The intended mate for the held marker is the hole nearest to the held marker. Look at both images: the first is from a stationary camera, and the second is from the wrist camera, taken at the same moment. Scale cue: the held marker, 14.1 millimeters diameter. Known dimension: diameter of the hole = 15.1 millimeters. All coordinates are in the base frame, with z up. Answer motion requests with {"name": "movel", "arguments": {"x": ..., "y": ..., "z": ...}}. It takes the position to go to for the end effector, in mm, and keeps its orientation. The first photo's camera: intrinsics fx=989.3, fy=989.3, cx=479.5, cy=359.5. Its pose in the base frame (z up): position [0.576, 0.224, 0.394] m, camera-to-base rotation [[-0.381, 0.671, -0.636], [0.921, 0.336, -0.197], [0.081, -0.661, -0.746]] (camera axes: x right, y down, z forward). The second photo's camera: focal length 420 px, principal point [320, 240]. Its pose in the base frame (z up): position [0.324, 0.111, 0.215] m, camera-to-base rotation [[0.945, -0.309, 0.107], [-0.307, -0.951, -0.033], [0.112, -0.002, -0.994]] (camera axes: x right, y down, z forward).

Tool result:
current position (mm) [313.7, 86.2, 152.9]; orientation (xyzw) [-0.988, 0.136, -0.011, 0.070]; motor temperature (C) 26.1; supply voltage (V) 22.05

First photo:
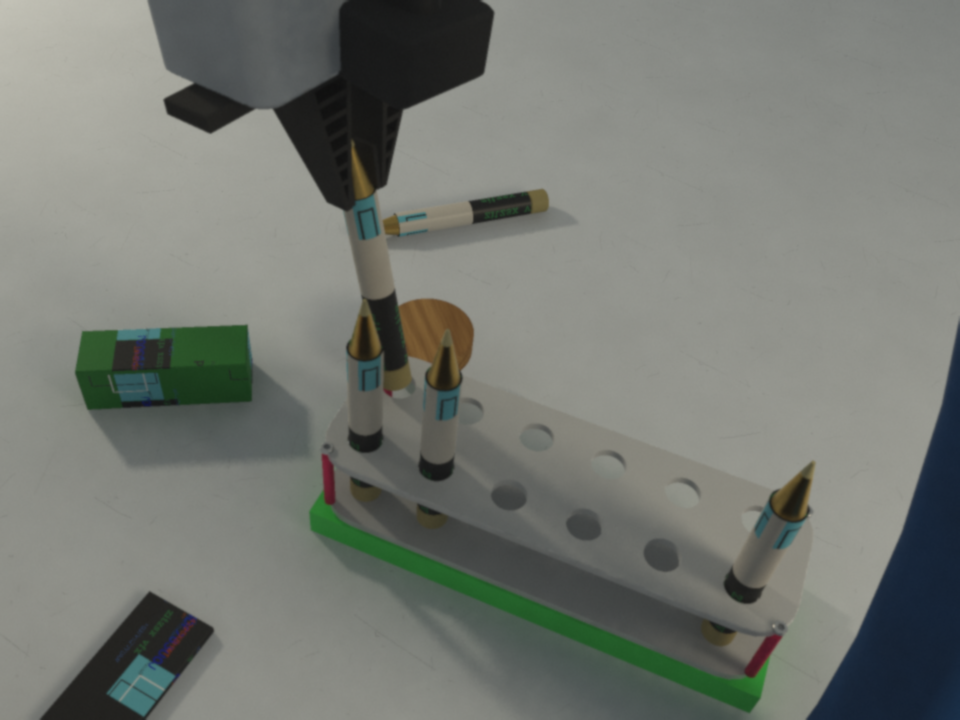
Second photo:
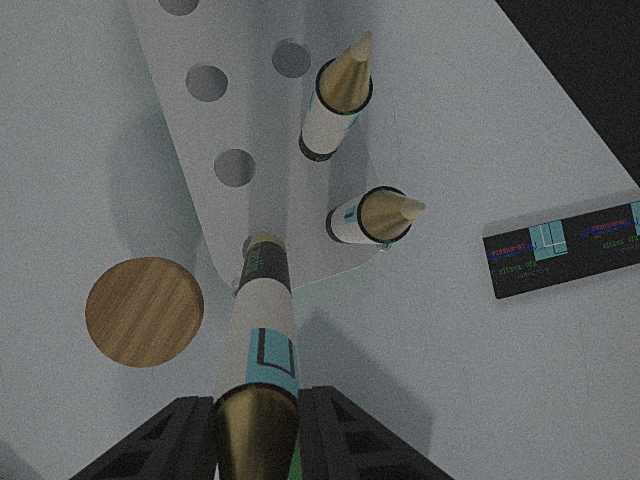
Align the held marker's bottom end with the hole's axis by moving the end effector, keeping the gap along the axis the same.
{"name": "movel", "arguments": {"x": 312.2, "y": 87.1, "z": 152.9}}
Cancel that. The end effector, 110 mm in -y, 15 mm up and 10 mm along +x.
{"name": "movel", "arguments": {"x": 323.7, "y": -23.8, "z": 167.9}}
